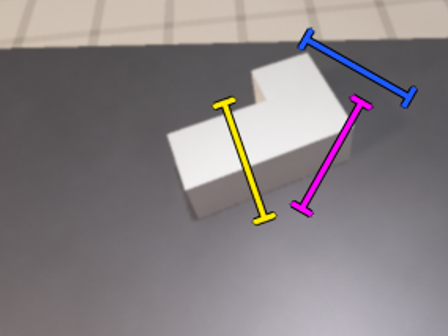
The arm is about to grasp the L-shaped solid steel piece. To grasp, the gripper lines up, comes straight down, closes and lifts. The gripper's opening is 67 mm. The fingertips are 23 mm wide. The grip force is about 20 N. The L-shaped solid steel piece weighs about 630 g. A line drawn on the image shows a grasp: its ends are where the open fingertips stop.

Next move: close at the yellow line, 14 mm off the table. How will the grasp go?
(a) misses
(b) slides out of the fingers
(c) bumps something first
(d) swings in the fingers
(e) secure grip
e
